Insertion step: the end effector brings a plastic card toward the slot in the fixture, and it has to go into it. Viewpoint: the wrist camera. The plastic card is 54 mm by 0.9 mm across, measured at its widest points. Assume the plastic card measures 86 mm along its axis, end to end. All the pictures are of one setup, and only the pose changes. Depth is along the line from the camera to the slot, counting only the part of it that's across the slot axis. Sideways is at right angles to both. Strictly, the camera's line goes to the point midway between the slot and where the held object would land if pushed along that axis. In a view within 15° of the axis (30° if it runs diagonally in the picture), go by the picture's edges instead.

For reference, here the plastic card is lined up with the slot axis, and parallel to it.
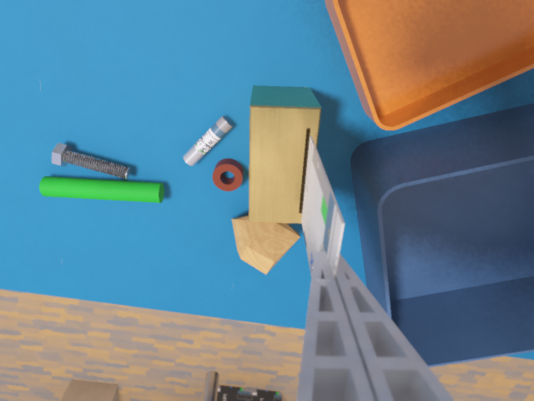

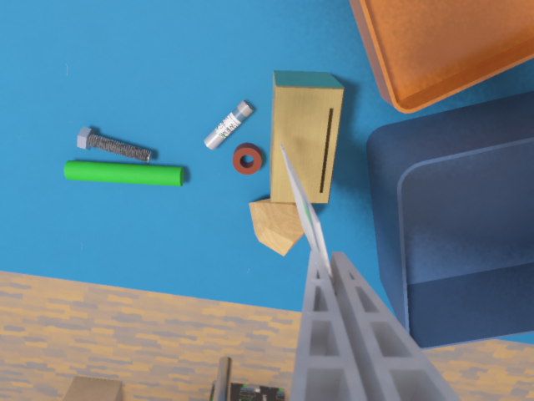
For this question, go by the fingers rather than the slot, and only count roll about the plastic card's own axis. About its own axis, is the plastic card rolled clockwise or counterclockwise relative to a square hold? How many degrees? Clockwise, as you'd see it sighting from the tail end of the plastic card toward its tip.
counterclockwise, 17°
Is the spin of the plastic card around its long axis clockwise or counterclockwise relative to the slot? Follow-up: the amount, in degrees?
counterclockwise, 17°
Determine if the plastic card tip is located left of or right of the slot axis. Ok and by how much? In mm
left, 25 mm
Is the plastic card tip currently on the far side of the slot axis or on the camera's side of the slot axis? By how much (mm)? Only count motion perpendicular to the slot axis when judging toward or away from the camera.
far side, 4 mm
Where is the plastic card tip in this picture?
(292, 187)
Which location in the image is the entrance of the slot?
(326, 153)

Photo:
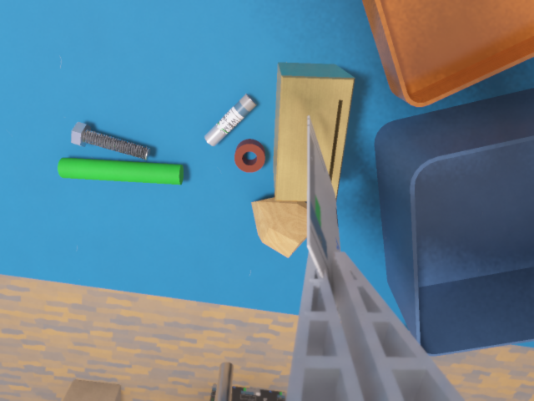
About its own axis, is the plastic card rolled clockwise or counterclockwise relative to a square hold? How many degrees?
counterclockwise, 23°
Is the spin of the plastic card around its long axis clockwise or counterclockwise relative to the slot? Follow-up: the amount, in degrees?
counterclockwise, 23°
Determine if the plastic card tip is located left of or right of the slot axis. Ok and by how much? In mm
left, 8 mm
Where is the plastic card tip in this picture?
(322, 158)
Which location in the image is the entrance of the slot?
(334, 148)

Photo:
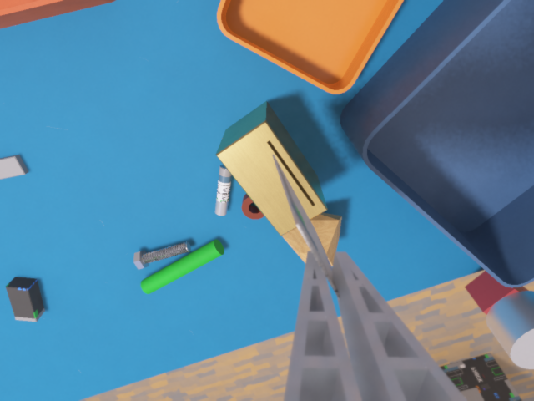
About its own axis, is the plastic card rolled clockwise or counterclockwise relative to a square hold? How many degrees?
counterclockwise, 30°
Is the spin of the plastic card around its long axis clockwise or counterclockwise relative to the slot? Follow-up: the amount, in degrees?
clockwise, 6°
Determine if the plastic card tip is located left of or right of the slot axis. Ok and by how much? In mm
0 mm
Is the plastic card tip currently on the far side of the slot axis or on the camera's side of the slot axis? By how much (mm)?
0 mm
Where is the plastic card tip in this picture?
(294, 193)
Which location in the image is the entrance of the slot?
(292, 174)

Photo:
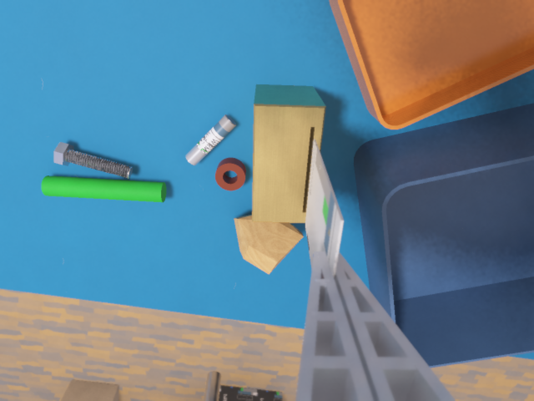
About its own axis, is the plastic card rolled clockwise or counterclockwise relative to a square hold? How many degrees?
0°
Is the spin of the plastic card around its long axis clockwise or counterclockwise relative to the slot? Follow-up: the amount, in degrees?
0°
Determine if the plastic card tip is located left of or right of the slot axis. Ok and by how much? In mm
left, 1 mm
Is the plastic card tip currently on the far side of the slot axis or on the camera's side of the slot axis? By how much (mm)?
far side, 3 mm
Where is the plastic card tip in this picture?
(309, 184)
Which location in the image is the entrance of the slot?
(308, 172)

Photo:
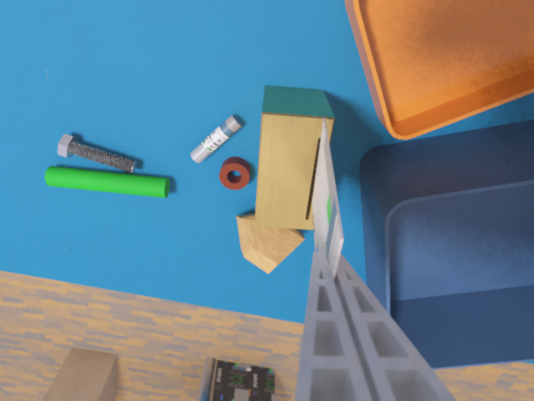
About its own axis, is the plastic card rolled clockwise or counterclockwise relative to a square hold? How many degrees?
counterclockwise, 1°
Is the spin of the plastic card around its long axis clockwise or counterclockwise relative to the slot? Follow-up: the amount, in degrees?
counterclockwise, 3°
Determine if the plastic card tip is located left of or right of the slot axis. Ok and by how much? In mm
right, 5 mm
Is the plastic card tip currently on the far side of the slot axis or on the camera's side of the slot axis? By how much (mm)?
camera's side, 14 mm
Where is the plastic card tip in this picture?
(318, 163)
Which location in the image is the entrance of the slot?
(313, 181)

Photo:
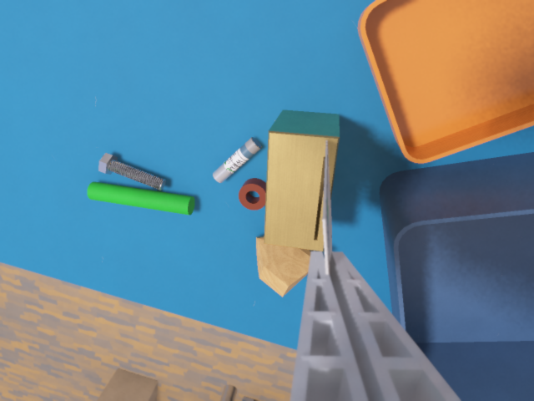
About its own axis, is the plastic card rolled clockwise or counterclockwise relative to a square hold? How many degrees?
counterclockwise, 9°
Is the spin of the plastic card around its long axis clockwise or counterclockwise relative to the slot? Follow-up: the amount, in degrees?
counterclockwise, 9°
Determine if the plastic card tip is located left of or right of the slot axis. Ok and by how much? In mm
right, 4 mm
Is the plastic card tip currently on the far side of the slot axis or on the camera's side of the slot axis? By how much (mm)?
camera's side, 11 mm
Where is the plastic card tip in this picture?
(329, 186)
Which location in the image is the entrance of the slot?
(320, 201)

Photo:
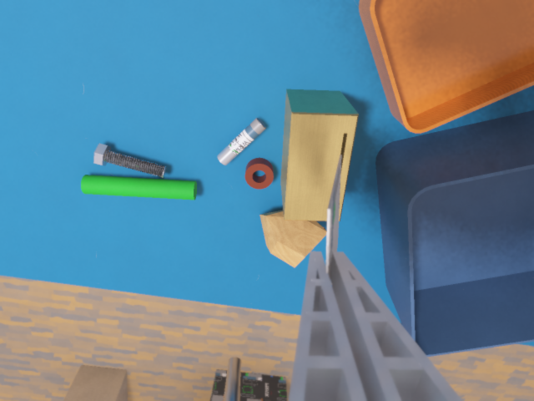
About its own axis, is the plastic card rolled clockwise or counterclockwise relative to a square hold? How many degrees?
counterclockwise, 4°
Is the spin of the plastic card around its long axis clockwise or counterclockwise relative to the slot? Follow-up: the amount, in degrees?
counterclockwise, 5°
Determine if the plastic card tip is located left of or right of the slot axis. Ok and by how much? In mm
left, 6 mm
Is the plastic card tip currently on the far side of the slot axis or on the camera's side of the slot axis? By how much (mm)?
far side, 2 mm
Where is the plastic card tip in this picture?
(338, 200)
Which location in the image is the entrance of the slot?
(338, 175)
